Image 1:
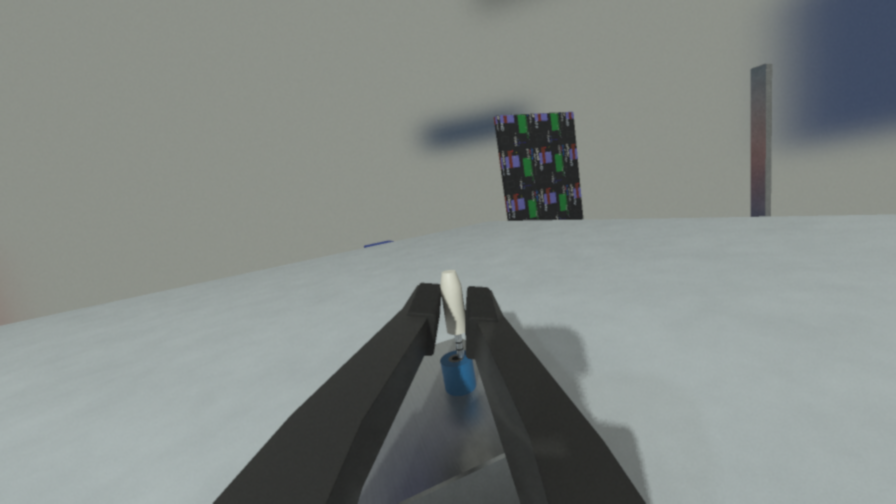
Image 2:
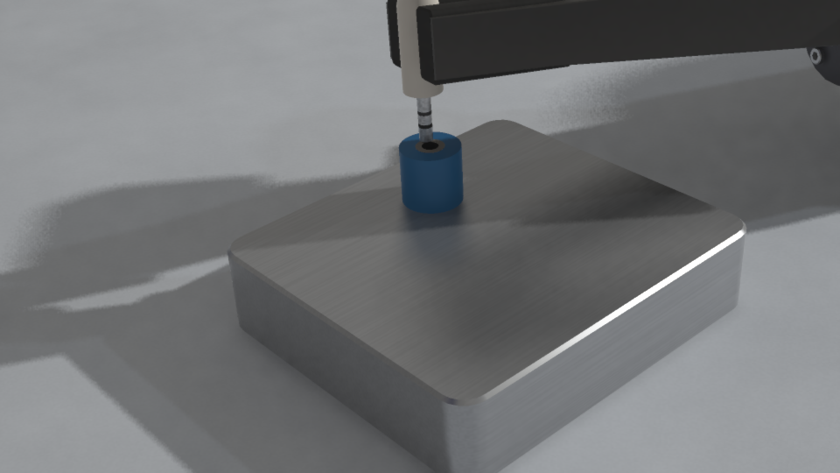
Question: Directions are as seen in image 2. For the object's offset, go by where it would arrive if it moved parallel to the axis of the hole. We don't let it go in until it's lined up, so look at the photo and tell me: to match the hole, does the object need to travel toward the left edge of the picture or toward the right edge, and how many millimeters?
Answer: Toward the right edge, 1 mm

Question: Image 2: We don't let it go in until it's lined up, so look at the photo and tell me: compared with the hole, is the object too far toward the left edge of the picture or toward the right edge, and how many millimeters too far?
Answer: Toward the left edge, 1 mm

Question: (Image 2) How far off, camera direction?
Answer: 2 mm too far from the camera.

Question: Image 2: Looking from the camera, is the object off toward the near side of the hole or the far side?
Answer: Far side
